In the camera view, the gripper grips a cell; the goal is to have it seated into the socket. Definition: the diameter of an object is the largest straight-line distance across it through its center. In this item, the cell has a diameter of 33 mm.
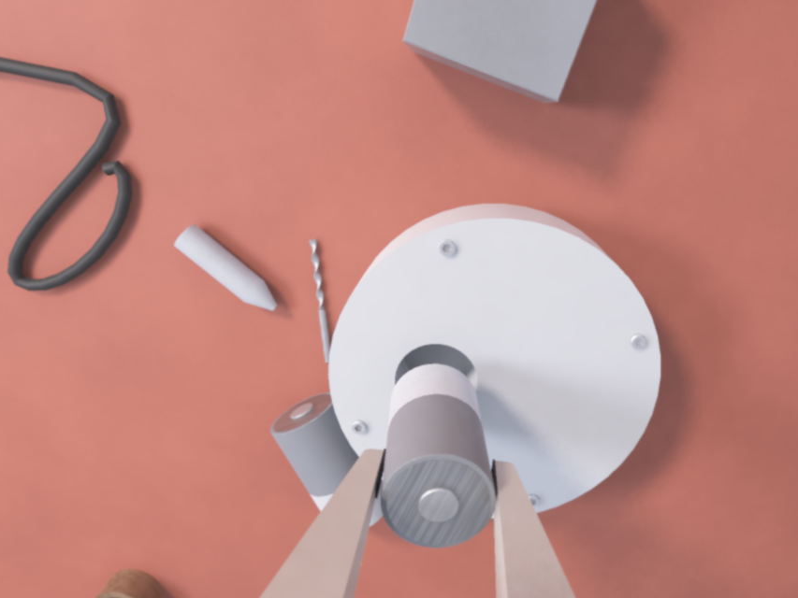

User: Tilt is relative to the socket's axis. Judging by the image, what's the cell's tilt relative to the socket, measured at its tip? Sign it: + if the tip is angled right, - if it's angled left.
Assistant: -5°

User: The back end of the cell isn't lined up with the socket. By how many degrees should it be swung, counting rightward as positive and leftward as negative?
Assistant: -5°

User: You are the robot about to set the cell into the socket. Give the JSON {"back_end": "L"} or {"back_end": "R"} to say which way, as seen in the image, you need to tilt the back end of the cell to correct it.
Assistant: {"back_end": "L"}
